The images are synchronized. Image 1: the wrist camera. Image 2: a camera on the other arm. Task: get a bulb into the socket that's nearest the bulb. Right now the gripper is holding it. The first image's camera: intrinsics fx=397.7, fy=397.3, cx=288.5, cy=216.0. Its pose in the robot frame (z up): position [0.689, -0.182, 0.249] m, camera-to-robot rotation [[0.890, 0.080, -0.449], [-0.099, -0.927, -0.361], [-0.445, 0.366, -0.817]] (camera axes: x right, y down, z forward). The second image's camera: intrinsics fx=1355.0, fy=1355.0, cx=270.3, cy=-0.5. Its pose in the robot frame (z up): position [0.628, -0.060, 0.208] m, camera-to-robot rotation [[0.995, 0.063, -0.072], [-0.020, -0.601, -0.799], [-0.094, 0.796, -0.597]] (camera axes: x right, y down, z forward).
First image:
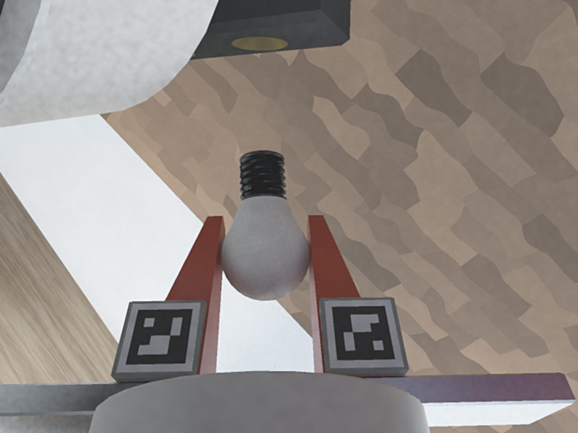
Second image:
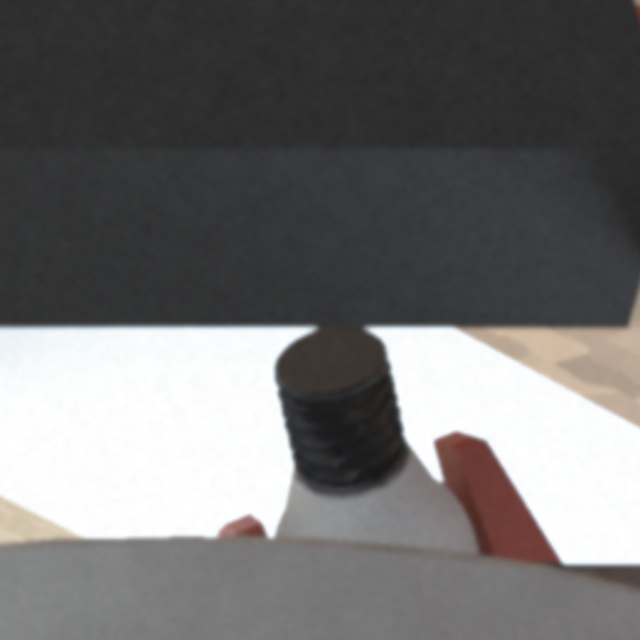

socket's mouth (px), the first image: (259, 44)
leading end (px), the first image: (262, 158)
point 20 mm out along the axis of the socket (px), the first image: (261, 118)
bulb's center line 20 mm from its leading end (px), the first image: (264, 222)
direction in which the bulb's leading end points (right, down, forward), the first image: [-0.05, -0.97, 0.24]
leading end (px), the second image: (329, 357)
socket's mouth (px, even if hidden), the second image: (359, 203)
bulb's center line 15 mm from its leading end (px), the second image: (352, 464)
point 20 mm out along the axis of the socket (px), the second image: (351, 326)
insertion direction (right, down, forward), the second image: [0.00, -0.75, -0.66]
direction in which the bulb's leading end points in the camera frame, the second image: [-0.20, -0.93, -0.32]
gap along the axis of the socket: 31.6 mm
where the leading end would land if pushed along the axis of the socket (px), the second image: (338, 171)
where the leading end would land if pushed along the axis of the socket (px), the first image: (260, 47)
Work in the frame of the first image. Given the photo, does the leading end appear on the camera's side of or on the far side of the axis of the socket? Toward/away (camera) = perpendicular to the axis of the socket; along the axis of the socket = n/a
far side
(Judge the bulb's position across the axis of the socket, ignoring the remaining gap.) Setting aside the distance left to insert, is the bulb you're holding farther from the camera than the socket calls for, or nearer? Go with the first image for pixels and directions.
Farther
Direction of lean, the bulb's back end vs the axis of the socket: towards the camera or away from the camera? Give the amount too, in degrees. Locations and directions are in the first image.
24 deg towards
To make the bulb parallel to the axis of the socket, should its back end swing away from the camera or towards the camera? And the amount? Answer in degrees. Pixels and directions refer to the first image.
24 deg away
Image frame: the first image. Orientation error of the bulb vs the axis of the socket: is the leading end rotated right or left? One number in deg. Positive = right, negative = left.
-1
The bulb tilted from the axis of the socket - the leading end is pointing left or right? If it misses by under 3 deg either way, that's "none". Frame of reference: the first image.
none
